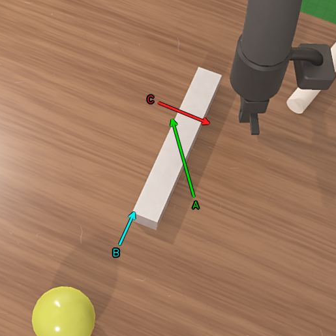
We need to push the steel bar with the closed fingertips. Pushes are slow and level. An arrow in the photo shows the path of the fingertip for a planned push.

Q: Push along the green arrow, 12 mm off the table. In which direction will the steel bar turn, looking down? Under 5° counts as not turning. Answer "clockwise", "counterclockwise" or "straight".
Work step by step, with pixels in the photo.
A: The push goes from (193, 196) to (172, 120).
In the photo, it goes mostly up.
The center of mass is at (178, 145).
The push's line passes through the center of mass.
Pushing up, through the center of mass, slides it with almost no turn.
Answer: straight
